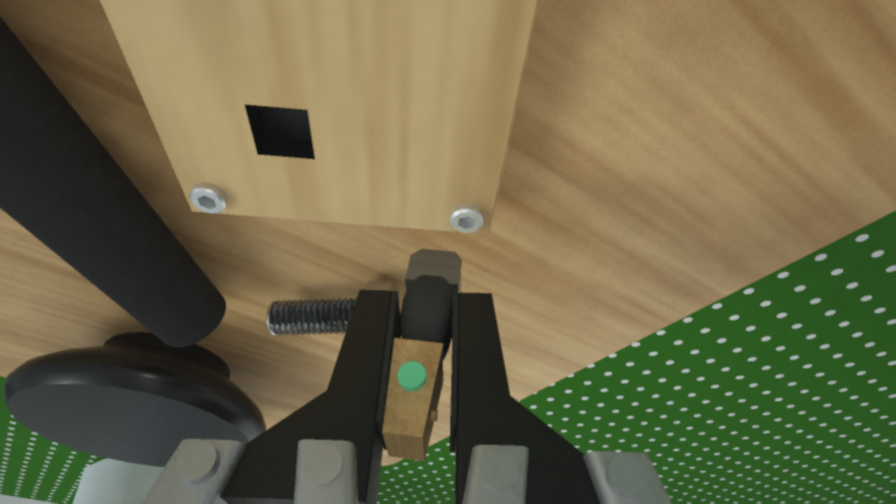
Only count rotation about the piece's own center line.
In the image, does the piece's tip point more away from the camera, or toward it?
away
